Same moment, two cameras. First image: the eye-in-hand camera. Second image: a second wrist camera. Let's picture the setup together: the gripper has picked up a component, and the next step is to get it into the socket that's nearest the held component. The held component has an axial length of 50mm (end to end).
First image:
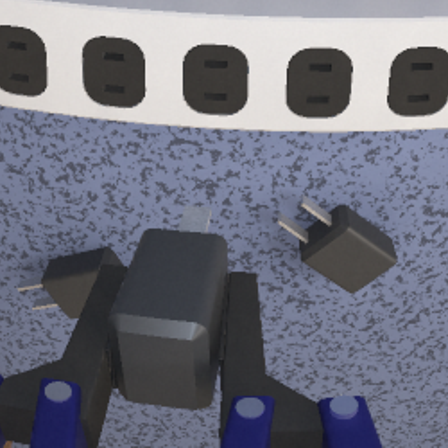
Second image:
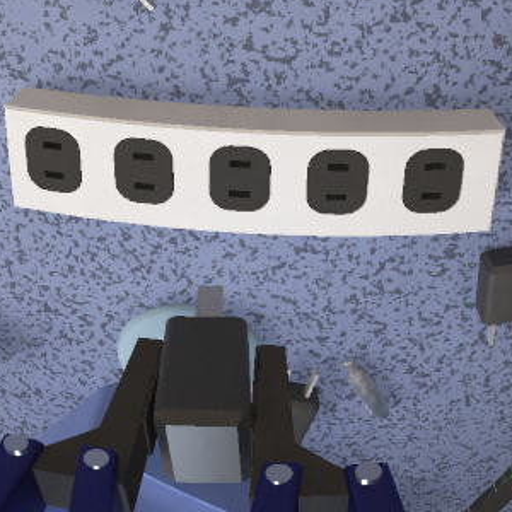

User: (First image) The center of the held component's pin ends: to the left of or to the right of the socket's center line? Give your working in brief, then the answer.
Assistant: Tip at (199, 228), socket at (215, 80)
Gap along the axis ≈ 78.8 mm
Pushed straight in, it lands at (219, 88)
Its miss has a component of 4.7 px to the right
Scale that way ≈ 2.94 px/mm
Offset = 4.7 / 2.94 = 1.6 mm
=> Right
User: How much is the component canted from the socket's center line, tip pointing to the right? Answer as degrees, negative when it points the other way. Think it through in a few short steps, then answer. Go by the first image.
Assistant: Tip at (199, 228)
50 mm back along its center line: (158, 371)
If it were straight, that would be at (178, 379)
The difference has a component of 20.8 px to the left
At about 5.53 px/mm, that's 20.8 / 5.53 = 3.8 mm
Its back end leans asin(3.8 / 50) = 4° that way, so its tip points to the right
=> +4
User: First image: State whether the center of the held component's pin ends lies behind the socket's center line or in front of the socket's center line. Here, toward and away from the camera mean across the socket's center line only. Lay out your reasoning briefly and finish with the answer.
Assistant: The first image: tip at (199, 228), socket at (215, 80)
The second image: tip at (212, 305), socket at (239, 179)
Let g be the gap along the axis, d the offset away from the first image's camera, and s the offset to the right in the first image
s ≈ 1.6 mm
In the first image it looks 38.0 mm out along the axis: 0.45 g + 0.89 d - 0.01 s = 38.0
In the second image it looks 34.9 mm out along the axis: 0.47 g - 0.88 d + 0.02 s = 34.9
Solving: g = 79.2 mm, d = 2.7 mm
=> Behind
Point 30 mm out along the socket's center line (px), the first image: (208, 123)
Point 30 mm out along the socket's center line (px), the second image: (232, 221)
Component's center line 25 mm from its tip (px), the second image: (208, 372)
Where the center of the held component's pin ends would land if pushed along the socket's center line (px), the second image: (236, 172)
